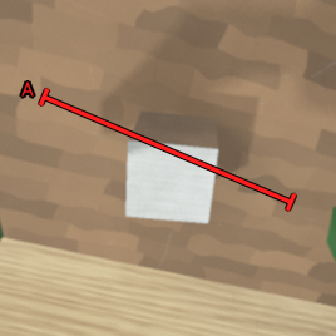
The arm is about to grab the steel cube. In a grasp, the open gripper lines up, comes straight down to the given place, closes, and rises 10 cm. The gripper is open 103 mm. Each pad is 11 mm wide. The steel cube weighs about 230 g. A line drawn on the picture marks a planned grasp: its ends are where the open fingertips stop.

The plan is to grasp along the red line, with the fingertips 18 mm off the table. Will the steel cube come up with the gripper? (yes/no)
yes
